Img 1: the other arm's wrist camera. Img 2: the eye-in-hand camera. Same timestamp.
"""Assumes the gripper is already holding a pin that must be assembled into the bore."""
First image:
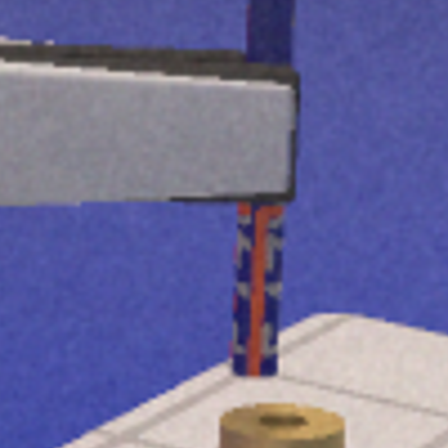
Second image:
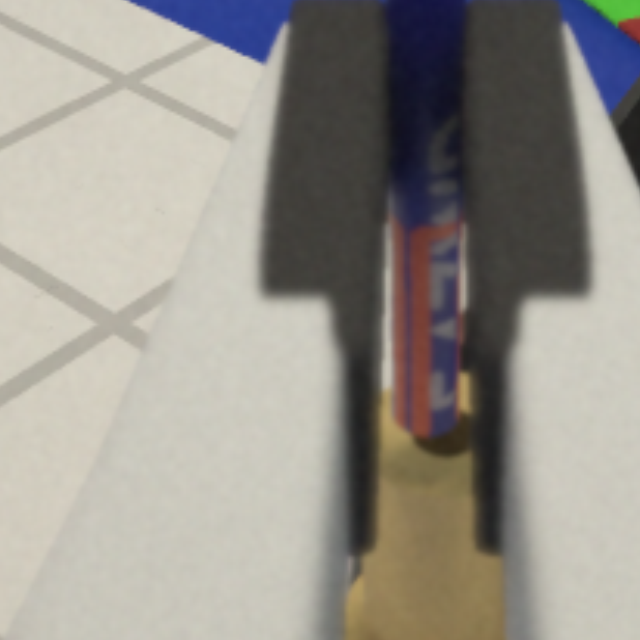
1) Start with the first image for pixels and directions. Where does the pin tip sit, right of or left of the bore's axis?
left

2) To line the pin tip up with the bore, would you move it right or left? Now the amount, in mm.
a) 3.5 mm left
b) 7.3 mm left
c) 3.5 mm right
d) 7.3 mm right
c

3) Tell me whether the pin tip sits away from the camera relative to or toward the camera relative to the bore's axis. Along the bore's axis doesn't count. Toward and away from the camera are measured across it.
away

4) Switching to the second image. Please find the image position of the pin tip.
[425, 412]

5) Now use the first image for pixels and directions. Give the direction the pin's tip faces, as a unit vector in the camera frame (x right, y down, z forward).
[-0.07, 0.98, 0.18]

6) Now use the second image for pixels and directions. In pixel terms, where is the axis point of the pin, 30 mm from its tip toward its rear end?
[425, 82]

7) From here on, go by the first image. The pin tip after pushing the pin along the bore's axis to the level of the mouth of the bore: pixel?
[251, 417]

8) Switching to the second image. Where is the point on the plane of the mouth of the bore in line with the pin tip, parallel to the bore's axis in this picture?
[425, 461]

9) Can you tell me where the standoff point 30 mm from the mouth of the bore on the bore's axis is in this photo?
[449, 122]

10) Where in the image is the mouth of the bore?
[446, 431]

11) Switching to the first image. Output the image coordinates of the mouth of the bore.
[282, 420]

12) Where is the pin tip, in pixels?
[253, 372]

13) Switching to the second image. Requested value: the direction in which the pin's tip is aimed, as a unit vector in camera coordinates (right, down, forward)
[0.00, 0.85, 0.53]

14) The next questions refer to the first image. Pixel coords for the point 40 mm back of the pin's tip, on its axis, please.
[270, 21]
